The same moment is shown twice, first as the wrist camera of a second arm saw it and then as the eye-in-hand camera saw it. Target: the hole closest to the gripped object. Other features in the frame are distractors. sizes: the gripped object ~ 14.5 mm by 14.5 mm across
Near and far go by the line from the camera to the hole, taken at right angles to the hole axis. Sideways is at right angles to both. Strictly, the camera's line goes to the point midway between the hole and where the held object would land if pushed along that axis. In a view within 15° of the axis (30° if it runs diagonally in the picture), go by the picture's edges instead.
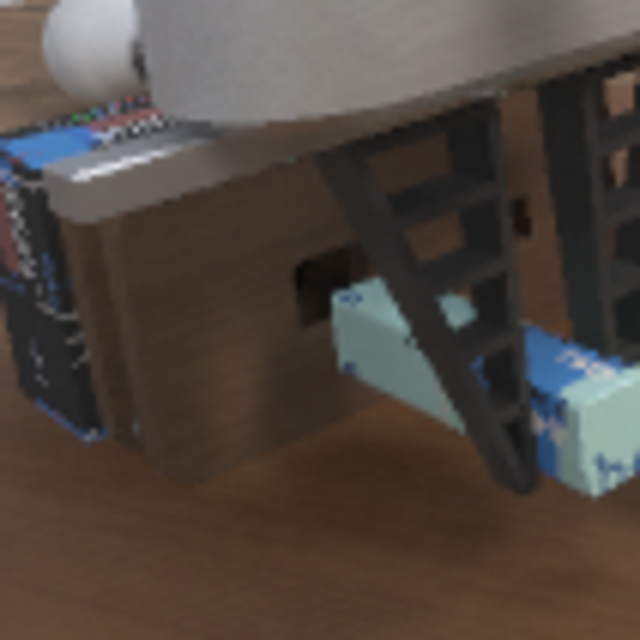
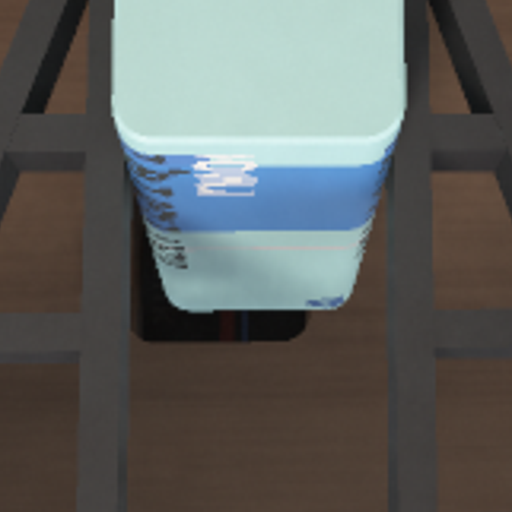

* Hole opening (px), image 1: (334, 291)
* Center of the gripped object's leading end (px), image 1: (370, 321)
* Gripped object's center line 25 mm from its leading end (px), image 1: (459, 361)
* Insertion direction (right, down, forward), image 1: [-0.66, -0.16, 0.73]
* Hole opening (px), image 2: (218, 251)
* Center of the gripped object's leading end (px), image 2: (259, 218)
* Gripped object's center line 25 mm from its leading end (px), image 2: (259, 153)
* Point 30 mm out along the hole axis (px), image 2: (211, 185)
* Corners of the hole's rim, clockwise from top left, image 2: (128, 163), (309, 162), (310, 341), (125, 343)
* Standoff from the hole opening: 16.5 mm
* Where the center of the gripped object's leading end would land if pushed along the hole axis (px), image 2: (259, 251)
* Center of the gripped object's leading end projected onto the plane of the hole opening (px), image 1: (318, 297)
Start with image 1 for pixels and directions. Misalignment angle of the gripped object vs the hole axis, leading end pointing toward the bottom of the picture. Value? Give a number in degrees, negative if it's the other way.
0
